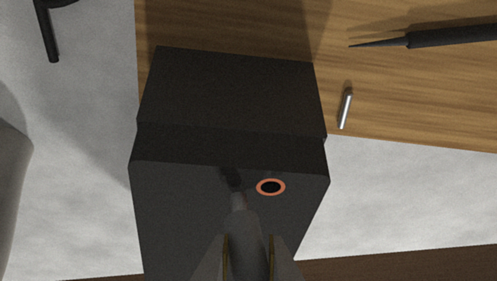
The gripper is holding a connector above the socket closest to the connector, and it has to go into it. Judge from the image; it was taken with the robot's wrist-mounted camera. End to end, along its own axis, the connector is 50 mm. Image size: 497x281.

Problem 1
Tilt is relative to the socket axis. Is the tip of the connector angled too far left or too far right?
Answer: Too far left
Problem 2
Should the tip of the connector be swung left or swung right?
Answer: It should be swung right.
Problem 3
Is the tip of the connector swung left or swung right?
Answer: It's swung left.
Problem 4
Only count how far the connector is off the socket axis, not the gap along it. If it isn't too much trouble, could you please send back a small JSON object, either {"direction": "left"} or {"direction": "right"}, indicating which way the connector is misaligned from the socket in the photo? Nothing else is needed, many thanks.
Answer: {"direction": "left"}
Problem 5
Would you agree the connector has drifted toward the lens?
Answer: No
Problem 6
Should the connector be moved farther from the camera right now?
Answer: No
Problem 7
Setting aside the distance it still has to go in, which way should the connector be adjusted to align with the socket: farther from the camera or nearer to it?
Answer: Nearer
